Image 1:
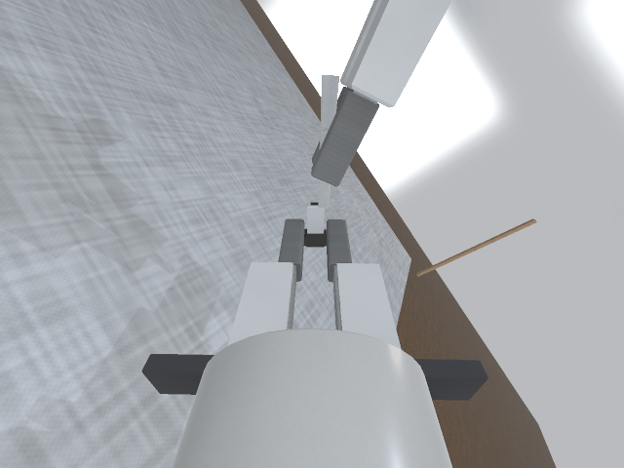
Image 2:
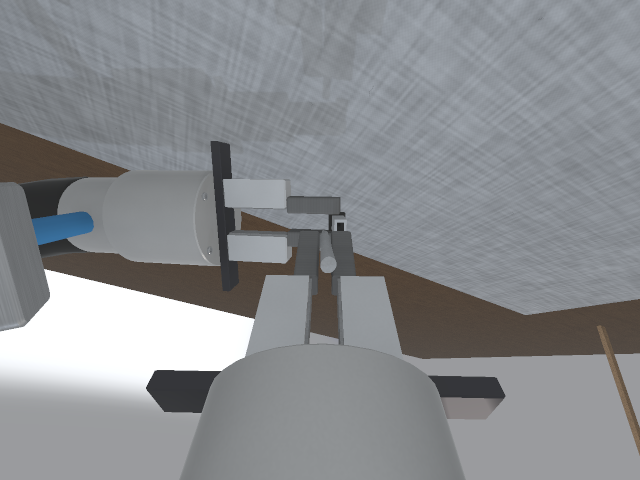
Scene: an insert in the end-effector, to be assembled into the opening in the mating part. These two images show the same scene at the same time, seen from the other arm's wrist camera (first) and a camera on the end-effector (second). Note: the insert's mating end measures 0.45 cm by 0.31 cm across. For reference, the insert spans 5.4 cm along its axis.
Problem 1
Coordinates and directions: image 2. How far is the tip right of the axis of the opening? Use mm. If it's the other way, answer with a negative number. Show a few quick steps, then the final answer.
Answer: Tip at (323, 233), opening at (340, 226)
Gap along the axis ≈ 2.3 mm
Pushed straight in, it lands at (323, 233)
Its miss has a component of 16.9 px left
Scale that way ≈ 1.65 px/mm
Offset = 16.9 / 1.65 = 10.2 mm
=> -10.2
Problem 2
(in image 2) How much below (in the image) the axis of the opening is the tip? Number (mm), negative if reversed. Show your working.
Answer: Tip at (323, 233), opening at (340, 226)
Gap along the axis ≈ 2.3 mm
Pushed straight in, it lands at (323, 233)
Its miss has a component of 6.2 px down in the image
Scale that way ≈ 1.63 px/mm
Offset = 6.2 / 1.63 = 3.8 mm
=> 3.8
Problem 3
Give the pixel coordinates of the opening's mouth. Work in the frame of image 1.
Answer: (315, 203)
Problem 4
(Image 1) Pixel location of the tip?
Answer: (323, 206)
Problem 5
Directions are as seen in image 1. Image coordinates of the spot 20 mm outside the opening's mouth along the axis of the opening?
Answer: (316, 164)
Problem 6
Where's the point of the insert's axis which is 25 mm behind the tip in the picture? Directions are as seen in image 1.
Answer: (326, 153)
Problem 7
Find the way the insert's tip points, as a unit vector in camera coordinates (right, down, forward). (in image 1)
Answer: [-0.03, 0.88, 0.48]
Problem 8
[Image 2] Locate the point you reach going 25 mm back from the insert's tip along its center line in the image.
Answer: (325, 245)
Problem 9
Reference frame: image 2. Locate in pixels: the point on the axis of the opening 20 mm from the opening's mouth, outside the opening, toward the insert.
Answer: (345, 233)
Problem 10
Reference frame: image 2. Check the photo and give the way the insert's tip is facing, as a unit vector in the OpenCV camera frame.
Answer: [-0.02, -0.25, 0.97]
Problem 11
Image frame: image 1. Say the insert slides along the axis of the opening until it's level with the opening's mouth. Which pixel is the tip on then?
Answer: (323, 211)
